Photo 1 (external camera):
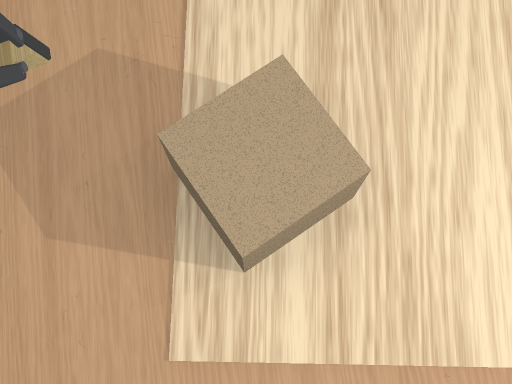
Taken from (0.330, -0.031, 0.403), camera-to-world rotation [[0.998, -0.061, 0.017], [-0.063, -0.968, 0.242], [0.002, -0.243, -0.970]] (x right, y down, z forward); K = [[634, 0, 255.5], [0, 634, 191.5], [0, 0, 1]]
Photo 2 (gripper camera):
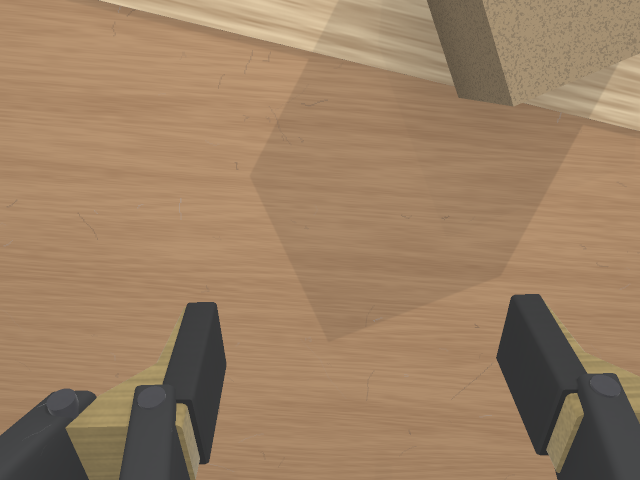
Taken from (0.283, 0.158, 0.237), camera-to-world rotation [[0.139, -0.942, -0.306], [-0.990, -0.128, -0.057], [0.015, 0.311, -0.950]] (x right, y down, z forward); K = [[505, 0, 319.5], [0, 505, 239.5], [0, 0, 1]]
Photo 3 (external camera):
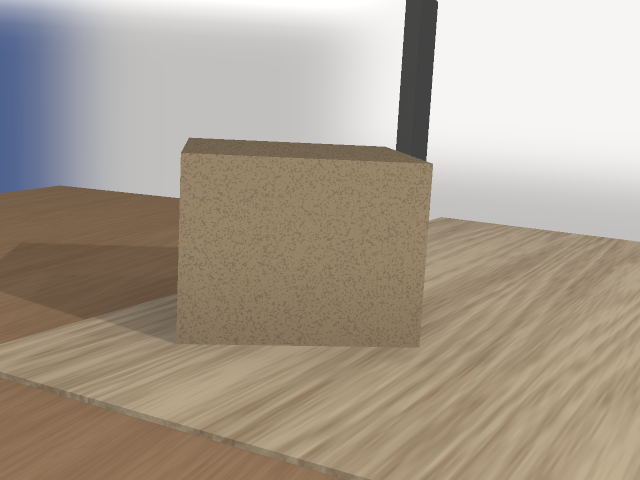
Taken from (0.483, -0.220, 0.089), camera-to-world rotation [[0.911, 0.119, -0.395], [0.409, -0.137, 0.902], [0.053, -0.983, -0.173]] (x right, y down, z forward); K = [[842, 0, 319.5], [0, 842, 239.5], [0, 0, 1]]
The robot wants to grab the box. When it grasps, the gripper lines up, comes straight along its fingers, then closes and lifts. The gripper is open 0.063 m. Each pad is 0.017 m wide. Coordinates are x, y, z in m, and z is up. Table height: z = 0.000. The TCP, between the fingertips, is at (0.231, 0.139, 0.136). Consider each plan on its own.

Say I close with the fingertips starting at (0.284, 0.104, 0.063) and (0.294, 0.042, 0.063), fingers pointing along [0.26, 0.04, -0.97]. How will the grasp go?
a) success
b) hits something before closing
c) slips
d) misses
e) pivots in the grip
c

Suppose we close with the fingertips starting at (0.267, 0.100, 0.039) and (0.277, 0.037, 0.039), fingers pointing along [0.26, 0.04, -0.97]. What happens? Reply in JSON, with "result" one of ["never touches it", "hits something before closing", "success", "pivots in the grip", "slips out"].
{"result": "never touches it"}
